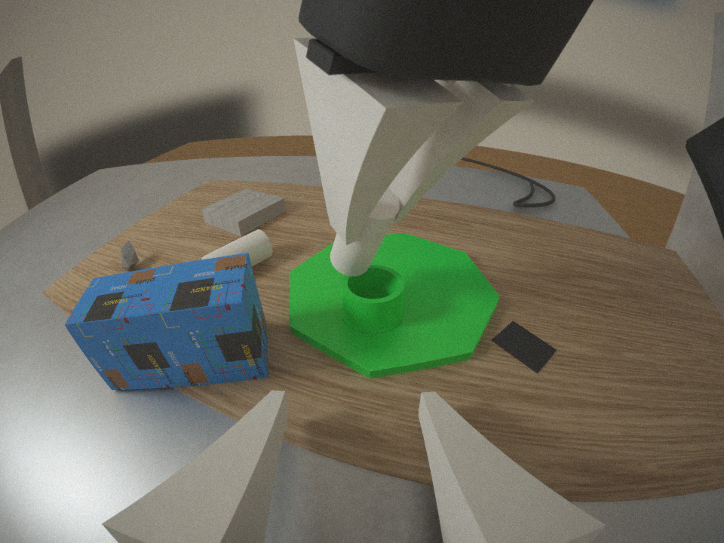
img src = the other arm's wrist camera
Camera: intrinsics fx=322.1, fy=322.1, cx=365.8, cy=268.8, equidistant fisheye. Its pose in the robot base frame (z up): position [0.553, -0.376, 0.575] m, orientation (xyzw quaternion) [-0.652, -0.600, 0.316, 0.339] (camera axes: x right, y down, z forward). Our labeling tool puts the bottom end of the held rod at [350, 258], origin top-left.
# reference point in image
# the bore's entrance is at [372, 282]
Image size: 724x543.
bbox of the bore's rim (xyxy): [347, 268, 398, 298]
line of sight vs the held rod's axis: 36 degrees
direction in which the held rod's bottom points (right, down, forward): [-0.27, 0.52, 0.81]
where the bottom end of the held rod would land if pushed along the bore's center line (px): [350, 266]
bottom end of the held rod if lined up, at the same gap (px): [373, 274]

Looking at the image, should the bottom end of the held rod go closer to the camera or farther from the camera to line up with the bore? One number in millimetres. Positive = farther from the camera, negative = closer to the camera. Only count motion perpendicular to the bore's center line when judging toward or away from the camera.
-16.1

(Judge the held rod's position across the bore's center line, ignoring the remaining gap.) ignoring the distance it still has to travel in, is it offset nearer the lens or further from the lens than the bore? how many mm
further from the lens, 16.1 mm

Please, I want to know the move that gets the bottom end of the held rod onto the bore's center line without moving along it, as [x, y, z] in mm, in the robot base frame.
[16.8, 11.8, 0.0]

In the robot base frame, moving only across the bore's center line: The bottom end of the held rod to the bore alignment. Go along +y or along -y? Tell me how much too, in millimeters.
+y, 11.8 mm

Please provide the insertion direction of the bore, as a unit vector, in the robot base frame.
[0.00, 0.00, -1.00]

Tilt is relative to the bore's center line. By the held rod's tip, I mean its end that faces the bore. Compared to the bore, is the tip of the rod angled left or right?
Left.

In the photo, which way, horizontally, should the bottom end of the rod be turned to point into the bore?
Right

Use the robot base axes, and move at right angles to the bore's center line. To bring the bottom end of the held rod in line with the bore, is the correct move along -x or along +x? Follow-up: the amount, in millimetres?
+x, 16.8 mm

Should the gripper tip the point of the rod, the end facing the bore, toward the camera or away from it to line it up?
Toward the camera

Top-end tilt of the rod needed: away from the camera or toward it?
The top end needs tilting 23° away from the camera.
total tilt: 27 degrees
